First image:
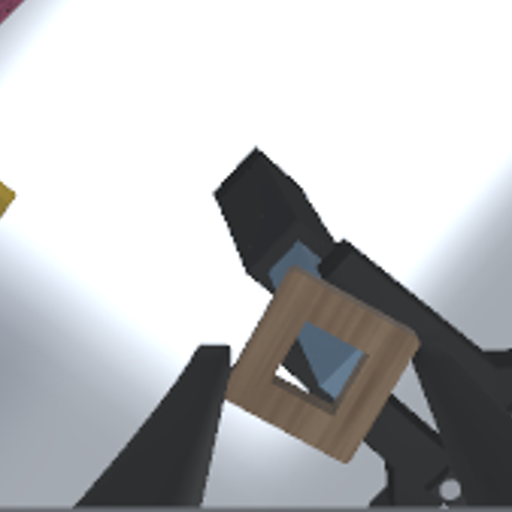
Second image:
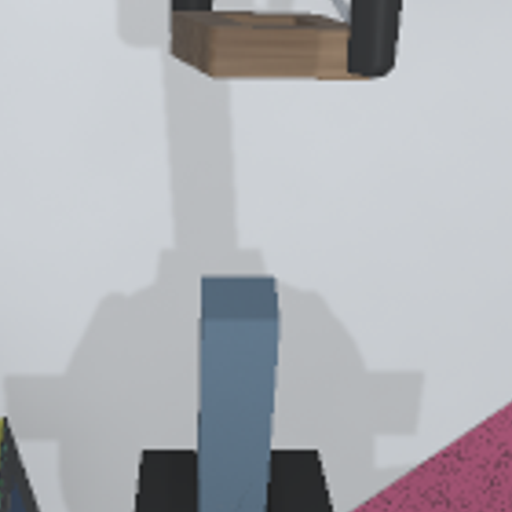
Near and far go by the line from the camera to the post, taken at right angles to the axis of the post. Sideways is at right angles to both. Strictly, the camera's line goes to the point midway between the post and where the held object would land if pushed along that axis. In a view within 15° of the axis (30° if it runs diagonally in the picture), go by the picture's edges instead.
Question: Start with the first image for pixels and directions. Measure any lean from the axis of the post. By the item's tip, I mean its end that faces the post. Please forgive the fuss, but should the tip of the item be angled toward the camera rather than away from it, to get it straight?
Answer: Yes
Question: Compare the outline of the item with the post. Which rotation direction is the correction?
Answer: Clockwise
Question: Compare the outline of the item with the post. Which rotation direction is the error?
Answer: Counterclockwise
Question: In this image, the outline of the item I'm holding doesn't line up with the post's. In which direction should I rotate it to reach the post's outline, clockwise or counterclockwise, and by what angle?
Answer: Clockwise, 13°.
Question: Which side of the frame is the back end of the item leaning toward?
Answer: Left
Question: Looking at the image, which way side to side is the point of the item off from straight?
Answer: Right
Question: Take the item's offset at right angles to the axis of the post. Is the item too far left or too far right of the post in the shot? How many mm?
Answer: Left, 4.0 mm
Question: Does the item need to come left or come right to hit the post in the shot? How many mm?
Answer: Right, 4.0 mm
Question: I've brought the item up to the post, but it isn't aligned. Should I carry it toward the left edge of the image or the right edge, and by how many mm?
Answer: The right edge, 4.0 mm
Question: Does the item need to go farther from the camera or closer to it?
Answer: Farther from the camera, by 20.4 mm.
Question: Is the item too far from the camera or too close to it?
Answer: Too close to the camera, by 20.4 mm.
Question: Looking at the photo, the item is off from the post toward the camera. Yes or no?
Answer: Yes
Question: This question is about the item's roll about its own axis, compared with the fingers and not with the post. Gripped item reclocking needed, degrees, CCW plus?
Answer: +29°
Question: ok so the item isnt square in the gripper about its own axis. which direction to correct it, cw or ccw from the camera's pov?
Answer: ccw
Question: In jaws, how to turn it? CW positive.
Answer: -29°
